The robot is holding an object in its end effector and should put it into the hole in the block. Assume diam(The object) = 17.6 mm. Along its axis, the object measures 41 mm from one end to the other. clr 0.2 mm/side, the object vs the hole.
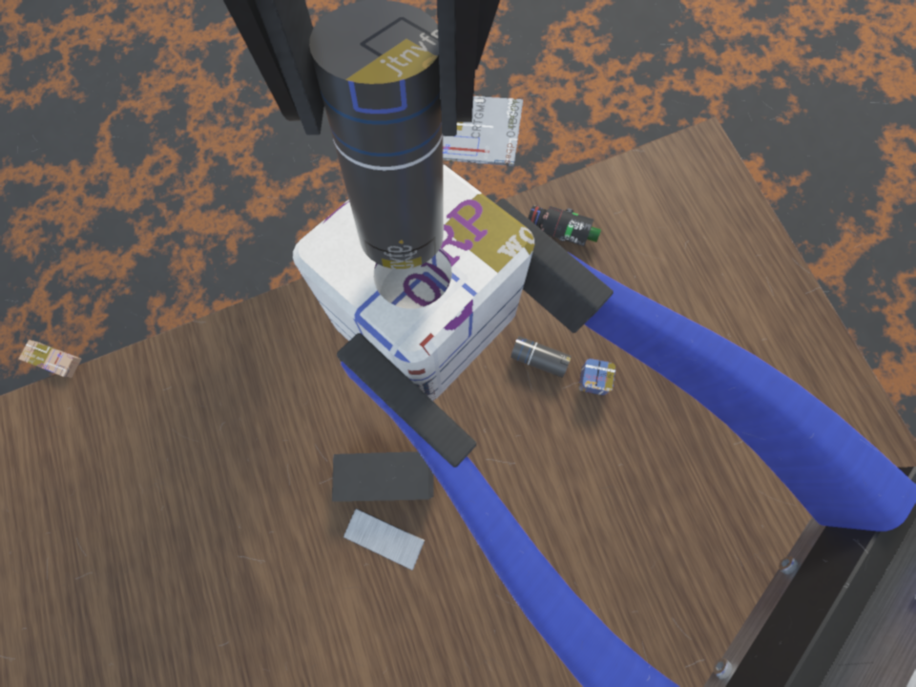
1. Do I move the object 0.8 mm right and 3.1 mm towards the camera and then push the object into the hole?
Not yet. Swing the object's rear end 2° left and 5° towards the camera, pivoting on its tip. Then make that move, and guide it straight in.
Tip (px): (401, 234)
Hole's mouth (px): (412, 272)
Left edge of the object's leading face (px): (359, 240)
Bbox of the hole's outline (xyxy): [373, 238, 451, 308]
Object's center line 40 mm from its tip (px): (377, 44)
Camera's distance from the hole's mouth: 11.3 cm
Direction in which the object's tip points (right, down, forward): [-0.02, 0.43, 0.90]
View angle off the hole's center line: 29°
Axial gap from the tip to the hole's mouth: 11.3 mm
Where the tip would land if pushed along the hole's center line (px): (406, 261)
